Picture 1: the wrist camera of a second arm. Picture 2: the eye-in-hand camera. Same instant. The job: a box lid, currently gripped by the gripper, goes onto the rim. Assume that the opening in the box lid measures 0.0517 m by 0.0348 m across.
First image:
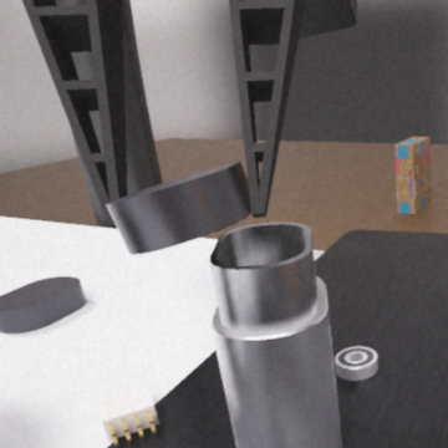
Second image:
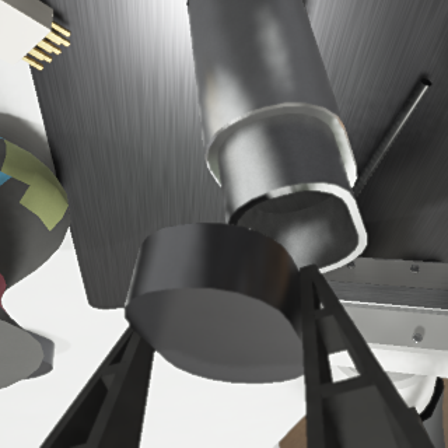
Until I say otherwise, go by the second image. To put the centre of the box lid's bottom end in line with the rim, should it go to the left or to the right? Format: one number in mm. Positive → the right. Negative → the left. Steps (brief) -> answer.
Leading end at (229, 281), rim at (300, 236)
Gap along the axis ≈ 7.3 mm
Pushed straight on, it lands at (226, 256)
Its miss has a component of 76.5 px to the left
Scale that way ≈ 3.73 px/mm
Offset = 76.5 / 3.73 = 20.5 mm
Answer: 20.5

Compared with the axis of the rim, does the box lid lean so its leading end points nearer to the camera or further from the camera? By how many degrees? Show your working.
Leading end at (229, 281)
10 mm back along its center line: (224, 318)
If it were straight, that would be at (234, 318)
The difference has a component of 0.9 px nearer to the camera
At about 1.6 px/mm, that's 0.9 / 1.6 = 0.6 mm
Its back end leans asin(0.6 / 10) = 3° that way, so its leading end points further from the camera
Answer: further, 3°

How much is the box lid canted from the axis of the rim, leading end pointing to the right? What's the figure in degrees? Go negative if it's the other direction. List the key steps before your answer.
Leading end at (229, 281)
10 mm back along its center line: (224, 318)
If it were straight, that would be at (234, 318)
The difference has a component of 9.4 px to the left
At about 4.01 px/mm, that's 9.4 / 4.01 = 2.3 mm
Its back end leans asin(2.3 / 10) = 13° that way, so its leading end points to the right
Answer: 13

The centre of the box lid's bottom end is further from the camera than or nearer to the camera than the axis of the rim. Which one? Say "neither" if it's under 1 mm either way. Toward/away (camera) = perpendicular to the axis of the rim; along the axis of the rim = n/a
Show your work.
The second image: leading end at (229, 281), rim at (300, 236)
The first image: leading end at (198, 226), rim at (263, 242)
Let g be the gap along the axis, d the offset away from the second image's camera, and s the offset to the right in the second image
s ≈ -20.5 mm
In the second image it looks 7.2 mm out along the axis: 0.88 g + 0.47 d + 0.03 s = 7.2
In the first image it looks 8.0 mm out along the axis: 0.95 g - 0.29 d - 0.1 s = 8.0
Solving: g = 7.2 mm, d = 3.1 mm
Answer: further

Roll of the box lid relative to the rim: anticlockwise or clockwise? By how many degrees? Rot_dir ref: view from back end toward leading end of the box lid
0°

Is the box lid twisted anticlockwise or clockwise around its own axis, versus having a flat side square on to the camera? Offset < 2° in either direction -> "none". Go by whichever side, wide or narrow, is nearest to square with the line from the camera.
anticlockwise

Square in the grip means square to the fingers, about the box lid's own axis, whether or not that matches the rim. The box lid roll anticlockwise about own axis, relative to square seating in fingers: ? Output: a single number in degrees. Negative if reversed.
-1
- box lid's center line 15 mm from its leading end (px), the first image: (180, 183)
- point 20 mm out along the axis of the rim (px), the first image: (254, 185)
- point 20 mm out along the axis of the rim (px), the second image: (317, 309)
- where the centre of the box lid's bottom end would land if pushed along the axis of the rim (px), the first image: (202, 247)
